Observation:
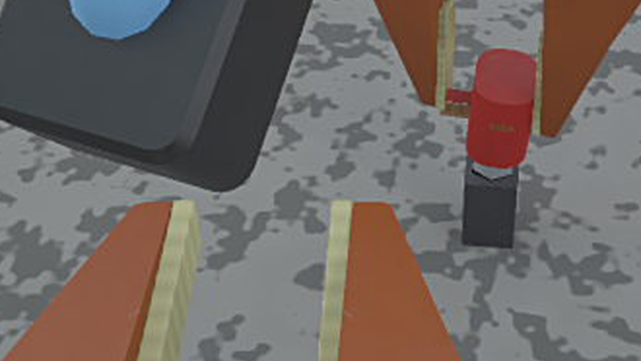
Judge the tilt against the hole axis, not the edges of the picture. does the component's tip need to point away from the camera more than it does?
no
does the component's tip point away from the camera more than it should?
yes
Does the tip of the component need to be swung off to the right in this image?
Yes.
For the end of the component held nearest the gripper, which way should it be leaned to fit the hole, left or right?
left
